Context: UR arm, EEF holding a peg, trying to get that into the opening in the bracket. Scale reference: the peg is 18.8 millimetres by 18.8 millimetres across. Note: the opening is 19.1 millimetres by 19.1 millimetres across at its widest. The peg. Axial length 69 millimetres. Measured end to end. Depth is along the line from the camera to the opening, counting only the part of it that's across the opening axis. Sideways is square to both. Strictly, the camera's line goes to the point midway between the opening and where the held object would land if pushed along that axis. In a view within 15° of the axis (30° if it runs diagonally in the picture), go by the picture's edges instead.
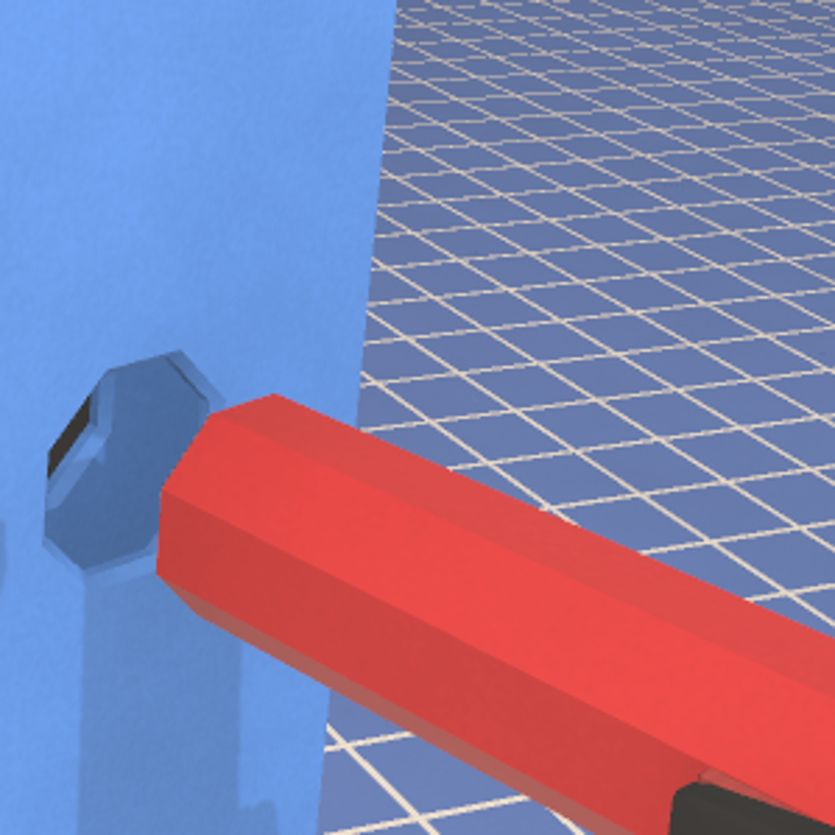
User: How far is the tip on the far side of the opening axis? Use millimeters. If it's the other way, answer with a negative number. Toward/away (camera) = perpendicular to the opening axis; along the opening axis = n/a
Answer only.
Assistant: 3.9
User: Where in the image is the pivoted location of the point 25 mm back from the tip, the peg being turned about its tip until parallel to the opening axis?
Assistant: (454, 620)
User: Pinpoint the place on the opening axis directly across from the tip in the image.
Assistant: (195, 503)
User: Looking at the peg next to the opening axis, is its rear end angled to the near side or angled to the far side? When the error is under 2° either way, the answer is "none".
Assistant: none
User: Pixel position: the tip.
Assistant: (229, 500)
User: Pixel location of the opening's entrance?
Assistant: (136, 471)
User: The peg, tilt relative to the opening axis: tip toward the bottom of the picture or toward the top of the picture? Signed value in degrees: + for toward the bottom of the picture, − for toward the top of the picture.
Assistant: 1.4
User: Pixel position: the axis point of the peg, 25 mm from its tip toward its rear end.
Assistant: (460, 614)
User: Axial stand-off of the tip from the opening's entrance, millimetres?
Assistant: 7.5 mm
